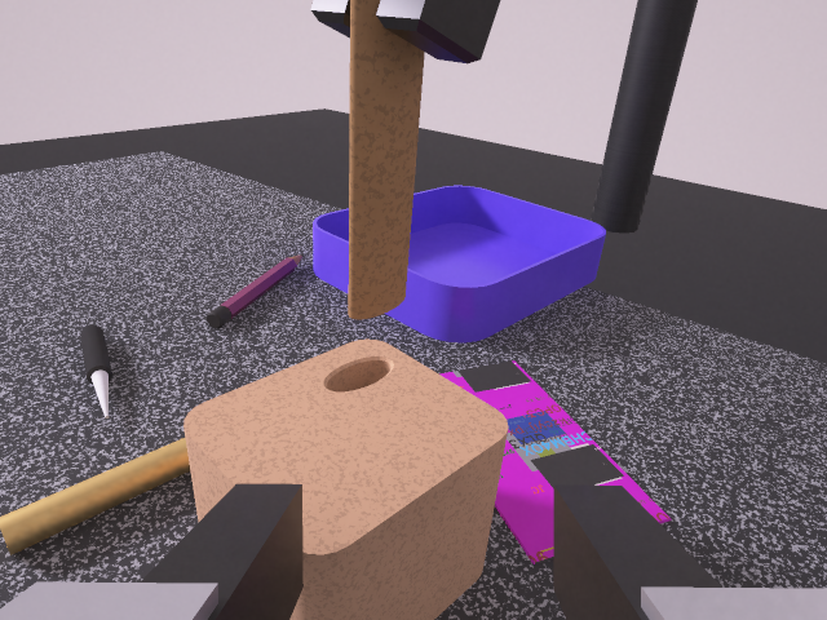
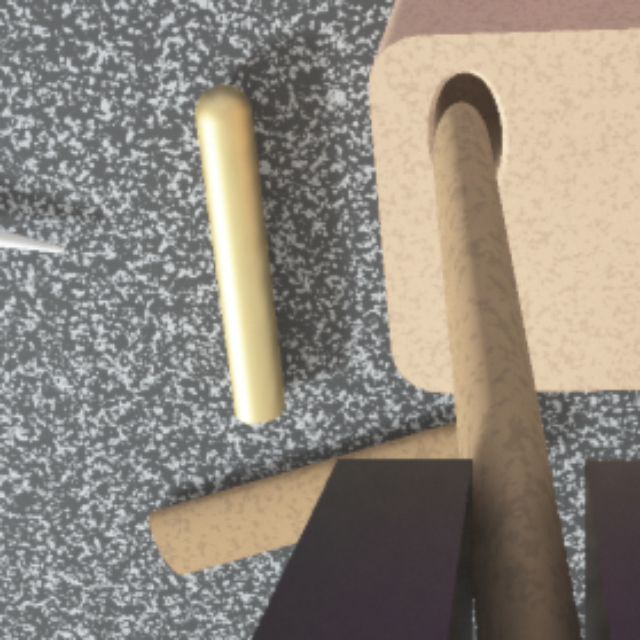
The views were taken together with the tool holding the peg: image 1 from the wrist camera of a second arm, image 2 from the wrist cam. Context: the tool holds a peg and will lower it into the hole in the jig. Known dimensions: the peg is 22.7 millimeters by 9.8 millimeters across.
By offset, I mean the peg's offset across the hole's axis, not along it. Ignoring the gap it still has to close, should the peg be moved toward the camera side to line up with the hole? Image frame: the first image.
Yes
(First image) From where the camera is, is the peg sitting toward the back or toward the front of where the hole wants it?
back
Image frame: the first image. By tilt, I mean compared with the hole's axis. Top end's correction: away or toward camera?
away
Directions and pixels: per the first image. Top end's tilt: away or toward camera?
toward
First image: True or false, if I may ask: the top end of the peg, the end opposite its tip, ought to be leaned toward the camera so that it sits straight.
False
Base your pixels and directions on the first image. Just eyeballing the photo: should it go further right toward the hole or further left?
It should go further left.
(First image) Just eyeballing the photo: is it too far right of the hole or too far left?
It's too far right.
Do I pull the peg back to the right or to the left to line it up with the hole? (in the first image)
left
